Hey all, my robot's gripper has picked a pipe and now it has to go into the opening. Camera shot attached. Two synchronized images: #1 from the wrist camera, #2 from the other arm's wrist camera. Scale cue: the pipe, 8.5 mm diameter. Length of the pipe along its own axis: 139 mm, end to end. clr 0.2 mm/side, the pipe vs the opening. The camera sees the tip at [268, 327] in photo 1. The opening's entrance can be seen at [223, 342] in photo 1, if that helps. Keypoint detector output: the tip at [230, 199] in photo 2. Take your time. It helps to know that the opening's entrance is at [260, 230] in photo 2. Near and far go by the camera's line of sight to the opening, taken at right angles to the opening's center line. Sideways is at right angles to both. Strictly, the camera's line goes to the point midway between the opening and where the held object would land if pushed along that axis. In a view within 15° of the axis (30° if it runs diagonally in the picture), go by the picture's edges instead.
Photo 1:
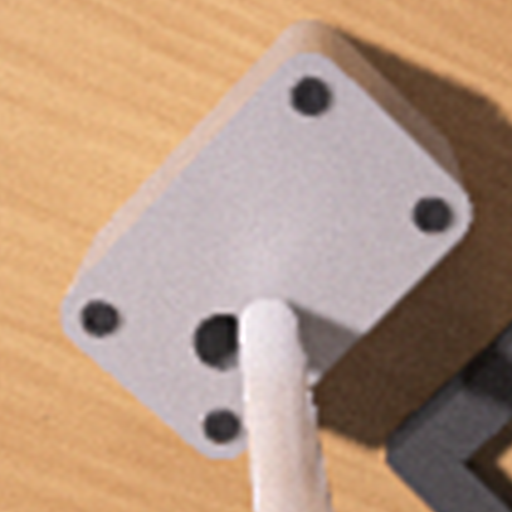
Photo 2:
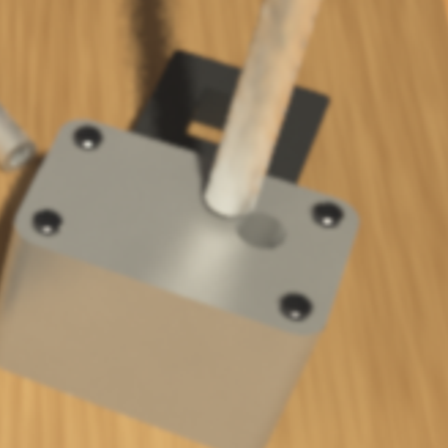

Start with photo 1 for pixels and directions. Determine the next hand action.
Tilt the pipe's back end 4° to the left, pivoting on its tip. Move the pipe 6.2 mm to the left and 3.9 mm away from the viewer. Then slide it straight in.
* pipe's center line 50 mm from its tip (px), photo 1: [284, 445]
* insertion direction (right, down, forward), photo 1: [-0.01, -0.42, 0.91]
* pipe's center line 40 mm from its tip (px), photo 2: [285, 19]
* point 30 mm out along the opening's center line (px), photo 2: [311, 108]
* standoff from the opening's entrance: 2.1 mm
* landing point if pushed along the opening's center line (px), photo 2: [226, 207]
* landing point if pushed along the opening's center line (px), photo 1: [268, 323]

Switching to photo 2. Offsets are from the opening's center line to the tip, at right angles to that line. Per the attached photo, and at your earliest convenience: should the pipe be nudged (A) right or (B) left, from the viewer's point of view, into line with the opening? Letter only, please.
A
